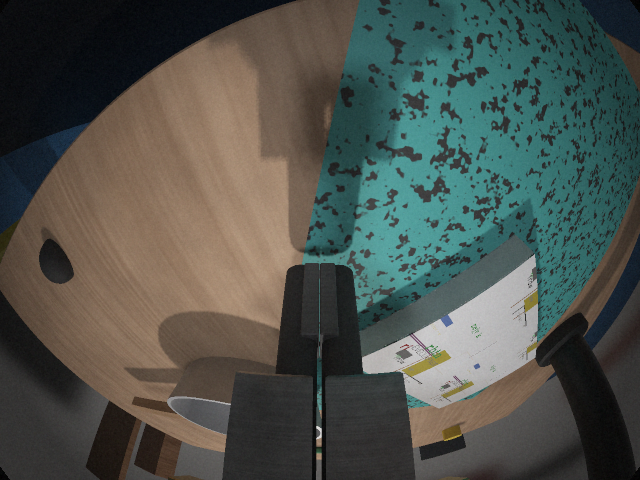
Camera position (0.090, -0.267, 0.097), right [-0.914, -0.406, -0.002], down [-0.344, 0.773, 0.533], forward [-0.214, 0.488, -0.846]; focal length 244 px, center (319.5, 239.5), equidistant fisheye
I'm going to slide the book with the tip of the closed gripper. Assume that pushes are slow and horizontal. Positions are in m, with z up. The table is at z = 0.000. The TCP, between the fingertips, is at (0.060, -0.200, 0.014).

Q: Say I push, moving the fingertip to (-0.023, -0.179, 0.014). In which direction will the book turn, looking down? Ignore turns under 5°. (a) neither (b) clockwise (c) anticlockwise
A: a

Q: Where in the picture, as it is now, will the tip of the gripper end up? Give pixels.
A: (425, 338)

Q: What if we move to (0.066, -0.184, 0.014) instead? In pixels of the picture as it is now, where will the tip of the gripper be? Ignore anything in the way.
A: (295, 298)

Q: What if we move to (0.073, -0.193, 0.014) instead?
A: (288, 281)
